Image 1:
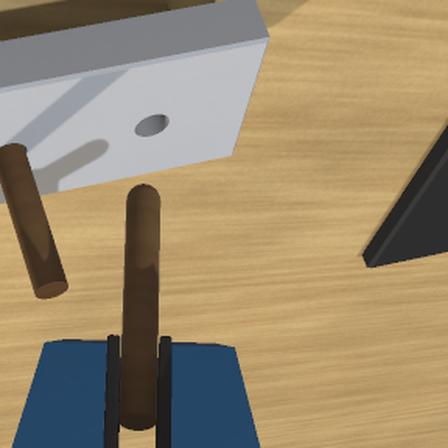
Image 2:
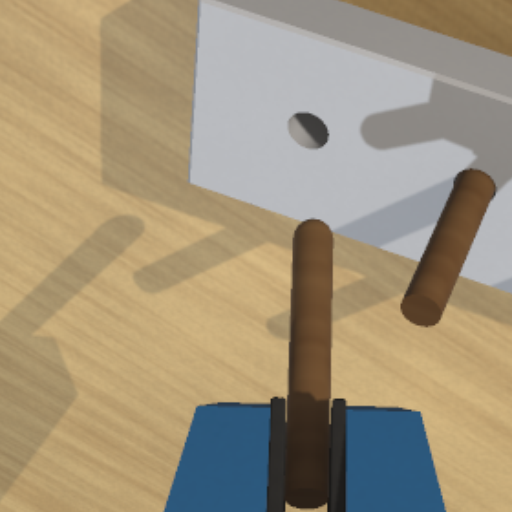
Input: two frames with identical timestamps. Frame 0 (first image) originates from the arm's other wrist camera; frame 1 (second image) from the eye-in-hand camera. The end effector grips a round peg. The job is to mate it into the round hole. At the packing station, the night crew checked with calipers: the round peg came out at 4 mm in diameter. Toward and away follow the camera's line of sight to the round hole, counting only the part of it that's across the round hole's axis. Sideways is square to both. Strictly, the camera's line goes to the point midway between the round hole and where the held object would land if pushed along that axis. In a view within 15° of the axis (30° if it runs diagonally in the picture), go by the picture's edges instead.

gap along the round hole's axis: 9.6 mm
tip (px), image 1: (143, 188)
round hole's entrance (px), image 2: (308, 130)

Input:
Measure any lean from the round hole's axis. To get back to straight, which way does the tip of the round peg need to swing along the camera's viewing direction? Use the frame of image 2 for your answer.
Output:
Away from the camera
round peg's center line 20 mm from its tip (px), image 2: (309, 393)
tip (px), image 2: (313, 223)
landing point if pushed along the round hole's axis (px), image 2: (344, 164)
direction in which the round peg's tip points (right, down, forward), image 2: [0.02, -0.89, 0.45]
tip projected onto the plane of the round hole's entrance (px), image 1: (120, 119)

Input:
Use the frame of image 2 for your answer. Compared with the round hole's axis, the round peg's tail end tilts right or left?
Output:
right

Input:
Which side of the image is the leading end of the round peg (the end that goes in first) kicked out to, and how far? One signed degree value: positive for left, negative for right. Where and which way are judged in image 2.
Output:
20°

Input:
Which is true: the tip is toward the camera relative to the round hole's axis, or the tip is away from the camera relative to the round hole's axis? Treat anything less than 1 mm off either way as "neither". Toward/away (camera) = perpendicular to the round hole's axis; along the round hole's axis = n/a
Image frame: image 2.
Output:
away

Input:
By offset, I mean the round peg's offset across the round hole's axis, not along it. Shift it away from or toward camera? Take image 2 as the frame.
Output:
Toward
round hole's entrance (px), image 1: (152, 125)
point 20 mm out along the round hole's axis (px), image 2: (236, 258)
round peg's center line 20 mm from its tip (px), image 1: (140, 332)
